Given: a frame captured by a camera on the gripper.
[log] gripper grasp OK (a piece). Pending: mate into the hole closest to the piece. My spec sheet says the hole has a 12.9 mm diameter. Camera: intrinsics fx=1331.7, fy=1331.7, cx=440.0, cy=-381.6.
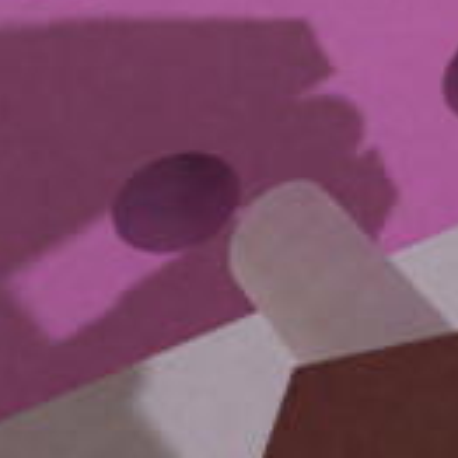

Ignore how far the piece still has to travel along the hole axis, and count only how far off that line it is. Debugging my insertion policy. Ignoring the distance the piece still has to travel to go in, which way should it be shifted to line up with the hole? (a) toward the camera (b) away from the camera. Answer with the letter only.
b
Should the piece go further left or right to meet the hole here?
left
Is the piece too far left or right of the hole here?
right
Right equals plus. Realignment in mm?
-8.4 mm
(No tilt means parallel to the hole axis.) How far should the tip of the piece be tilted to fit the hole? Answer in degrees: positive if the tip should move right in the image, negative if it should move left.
+17°
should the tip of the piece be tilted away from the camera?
no
